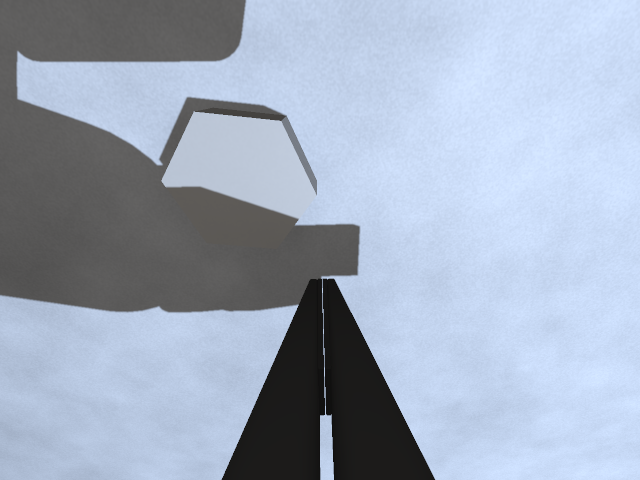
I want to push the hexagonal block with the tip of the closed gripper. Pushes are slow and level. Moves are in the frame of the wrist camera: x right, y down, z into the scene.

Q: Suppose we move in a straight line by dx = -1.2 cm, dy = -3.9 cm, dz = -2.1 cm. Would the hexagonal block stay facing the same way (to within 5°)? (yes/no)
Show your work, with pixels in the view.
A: The push goes from (322, 299) to (275, 163).
In the view, it goes mostly up.
The center of mass is at (245, 180).
The push's line passes right of the center of mass.
Pushing up, right of the center of mass, turns it counterclockwise.
Answer: no
